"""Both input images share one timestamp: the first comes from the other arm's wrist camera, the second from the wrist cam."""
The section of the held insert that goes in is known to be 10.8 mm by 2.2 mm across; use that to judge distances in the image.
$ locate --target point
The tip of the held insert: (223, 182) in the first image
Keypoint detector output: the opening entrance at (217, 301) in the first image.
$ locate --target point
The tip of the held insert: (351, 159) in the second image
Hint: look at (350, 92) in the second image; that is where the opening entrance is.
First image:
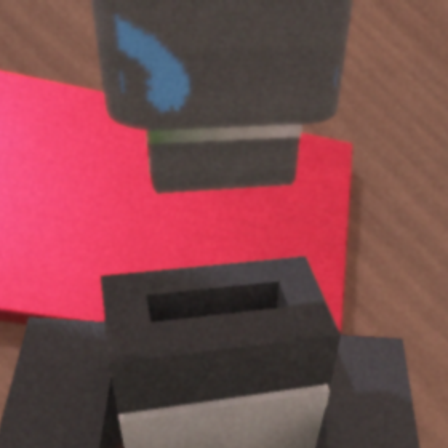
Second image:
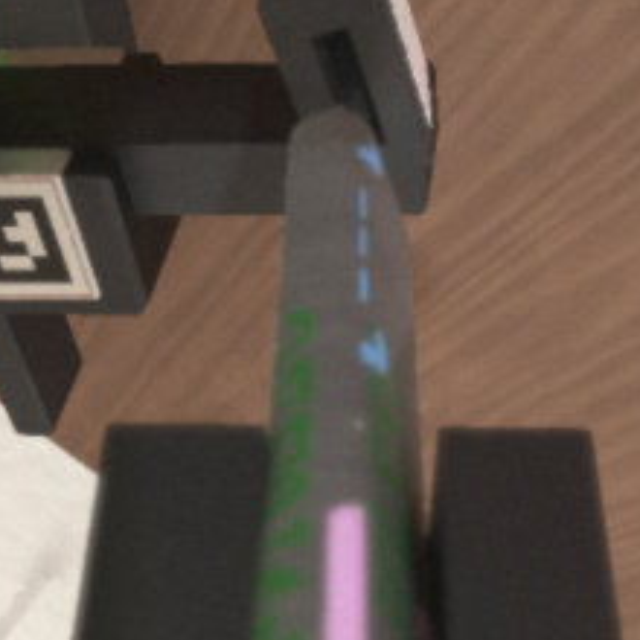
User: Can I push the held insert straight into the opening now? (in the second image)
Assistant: Yes. It's lined up and straight, so slide it straight in.
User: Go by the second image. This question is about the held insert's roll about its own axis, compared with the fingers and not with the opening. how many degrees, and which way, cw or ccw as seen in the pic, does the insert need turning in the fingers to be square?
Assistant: 19° cw
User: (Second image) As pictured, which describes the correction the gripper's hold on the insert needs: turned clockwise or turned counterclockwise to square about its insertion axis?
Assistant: It needs to be turned clockwise.
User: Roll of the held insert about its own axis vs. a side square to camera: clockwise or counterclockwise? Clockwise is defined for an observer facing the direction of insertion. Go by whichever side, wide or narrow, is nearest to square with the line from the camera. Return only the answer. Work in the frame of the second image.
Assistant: counterclockwise
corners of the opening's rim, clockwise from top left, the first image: (145, 294), (278, 281), (289, 307), (150, 322)
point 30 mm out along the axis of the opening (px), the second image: (348, 276)
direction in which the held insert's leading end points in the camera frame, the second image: [-0.05, -0.73, 0.68]
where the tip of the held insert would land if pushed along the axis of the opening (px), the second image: (352, 96)
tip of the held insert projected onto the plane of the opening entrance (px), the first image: (222, 300)
